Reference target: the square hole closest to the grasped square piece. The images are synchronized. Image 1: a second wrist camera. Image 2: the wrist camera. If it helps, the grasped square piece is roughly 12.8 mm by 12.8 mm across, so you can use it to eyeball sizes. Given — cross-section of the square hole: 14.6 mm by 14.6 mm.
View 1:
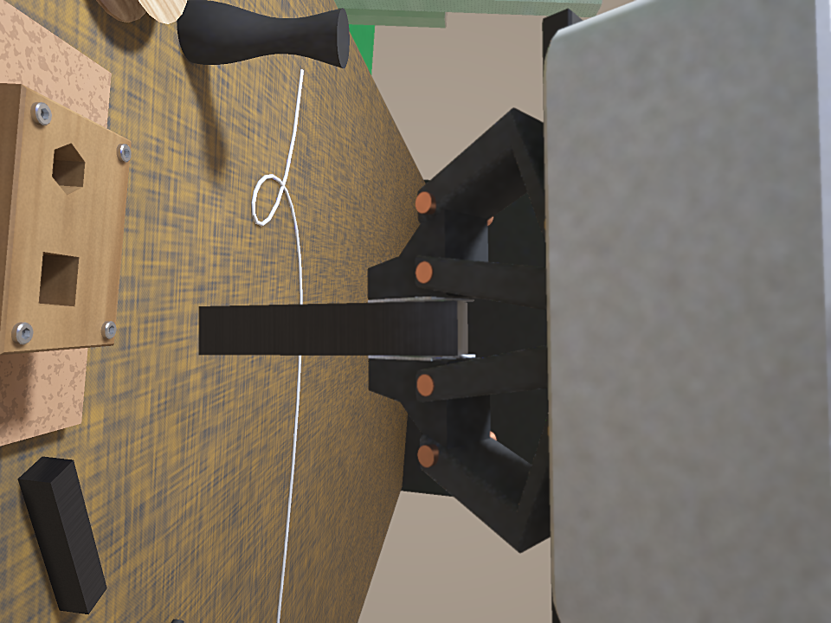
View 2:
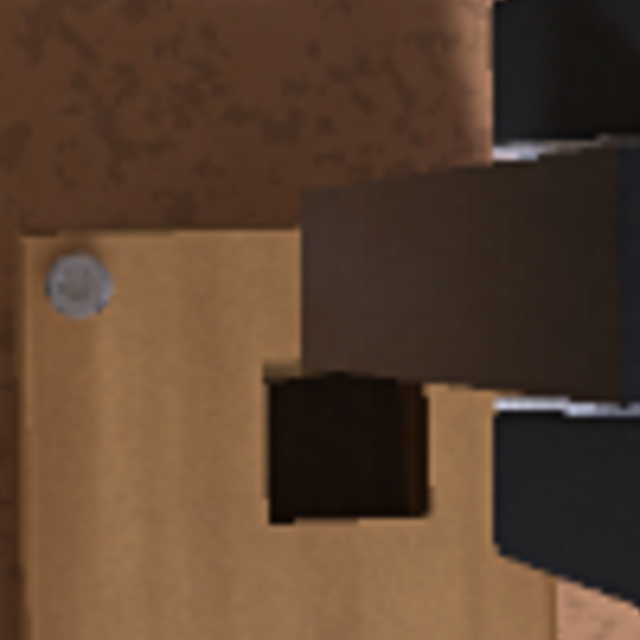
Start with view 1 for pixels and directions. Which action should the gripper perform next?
Swing the grasped square piece's rear end 5° toward the bottom of the picture and 10° away from the viewer, pivoting on its tip. Shift the grasped square piece 10.2 mm toward the top of the picture. Then slide it straight in.
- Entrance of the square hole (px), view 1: (59, 280)
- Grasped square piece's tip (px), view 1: (213, 330)
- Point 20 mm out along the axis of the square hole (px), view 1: (126, 286)
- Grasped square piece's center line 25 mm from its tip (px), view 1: (296, 329)
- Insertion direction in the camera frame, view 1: [-0.99, -0.08, 0.09]
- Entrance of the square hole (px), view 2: (347, 439)
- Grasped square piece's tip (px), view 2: (386, 277)
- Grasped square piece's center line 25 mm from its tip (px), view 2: (483, 276)
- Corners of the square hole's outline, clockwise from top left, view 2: (263, 361), (425, 355), (431, 516), (267, 524)
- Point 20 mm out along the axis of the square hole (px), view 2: (361, 430)
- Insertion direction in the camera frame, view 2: [-0.19, 0.13, 0.97]
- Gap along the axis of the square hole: 46.2 mm
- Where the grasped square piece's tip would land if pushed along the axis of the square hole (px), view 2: (349, 326)
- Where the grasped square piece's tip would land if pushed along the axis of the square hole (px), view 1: (55, 316)

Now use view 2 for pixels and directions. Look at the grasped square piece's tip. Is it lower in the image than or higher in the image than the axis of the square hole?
Higher

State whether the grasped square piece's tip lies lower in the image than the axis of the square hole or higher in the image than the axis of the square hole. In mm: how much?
10.2 mm higher

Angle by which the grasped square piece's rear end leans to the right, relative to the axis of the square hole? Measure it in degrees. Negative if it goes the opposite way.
11

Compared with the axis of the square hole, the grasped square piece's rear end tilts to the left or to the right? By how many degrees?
11° right
